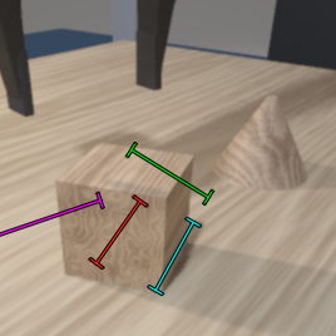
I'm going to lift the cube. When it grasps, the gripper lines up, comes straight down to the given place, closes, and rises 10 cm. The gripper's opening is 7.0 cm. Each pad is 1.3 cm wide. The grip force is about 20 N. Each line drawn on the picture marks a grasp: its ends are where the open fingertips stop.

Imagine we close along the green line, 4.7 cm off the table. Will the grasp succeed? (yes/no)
no
